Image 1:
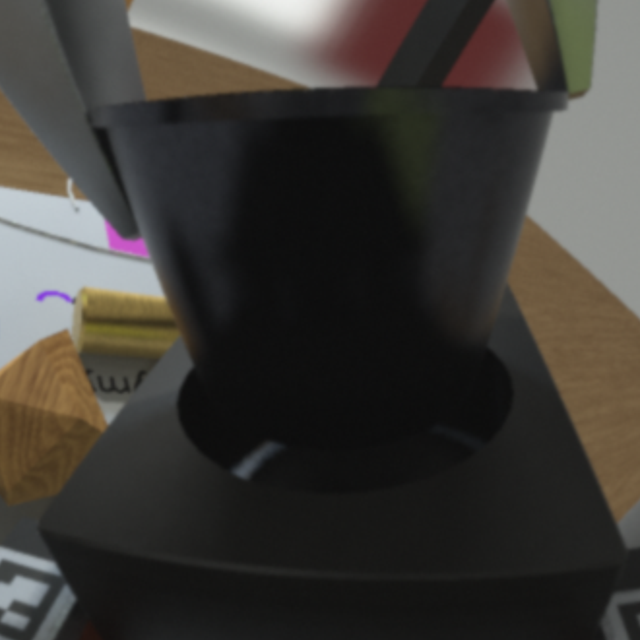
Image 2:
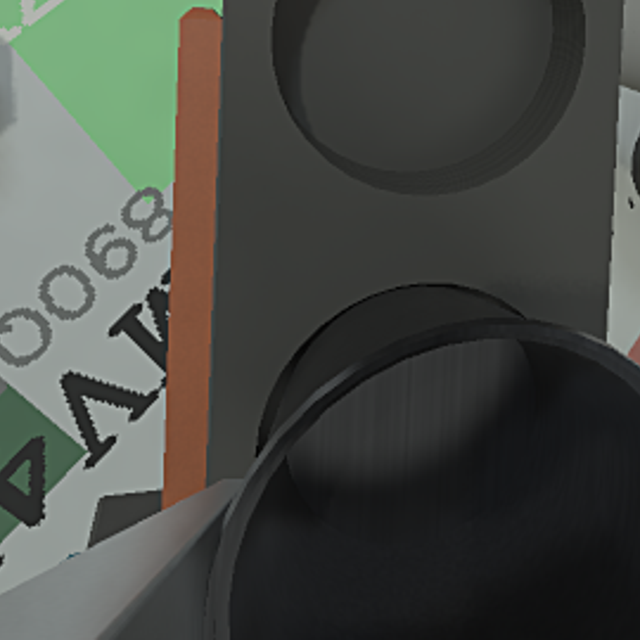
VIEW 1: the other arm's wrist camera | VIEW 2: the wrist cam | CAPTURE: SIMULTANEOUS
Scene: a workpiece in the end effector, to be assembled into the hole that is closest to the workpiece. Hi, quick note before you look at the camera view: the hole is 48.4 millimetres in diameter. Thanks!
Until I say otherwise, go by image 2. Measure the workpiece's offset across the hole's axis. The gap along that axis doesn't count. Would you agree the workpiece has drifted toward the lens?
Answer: Yes
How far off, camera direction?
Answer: 3.6 mm too close to the camera.
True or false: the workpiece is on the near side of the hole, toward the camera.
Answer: True
